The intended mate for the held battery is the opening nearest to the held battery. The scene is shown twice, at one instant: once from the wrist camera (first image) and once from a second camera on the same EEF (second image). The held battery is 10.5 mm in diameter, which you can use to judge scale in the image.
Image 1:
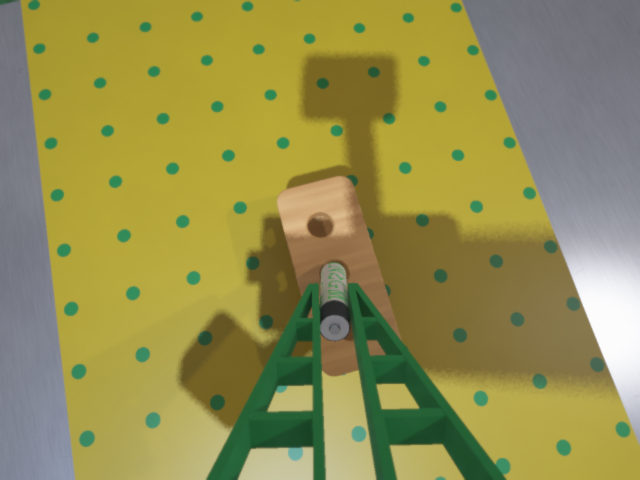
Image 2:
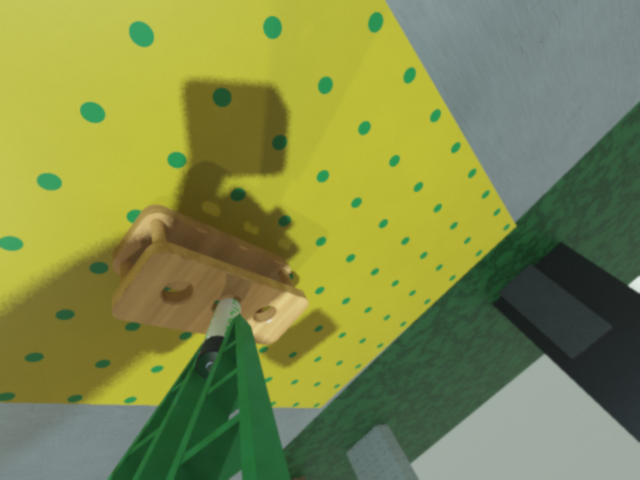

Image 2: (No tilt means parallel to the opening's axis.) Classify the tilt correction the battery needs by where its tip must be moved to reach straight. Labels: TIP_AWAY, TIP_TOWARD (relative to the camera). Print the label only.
TIP_TOWARD
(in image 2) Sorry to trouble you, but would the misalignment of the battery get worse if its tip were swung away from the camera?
Yes
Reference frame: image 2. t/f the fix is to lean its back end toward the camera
false
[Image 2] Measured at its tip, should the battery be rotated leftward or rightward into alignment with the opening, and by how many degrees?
Leftward, 13°
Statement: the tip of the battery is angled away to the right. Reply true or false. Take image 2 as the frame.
true
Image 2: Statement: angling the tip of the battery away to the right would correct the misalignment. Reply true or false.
false
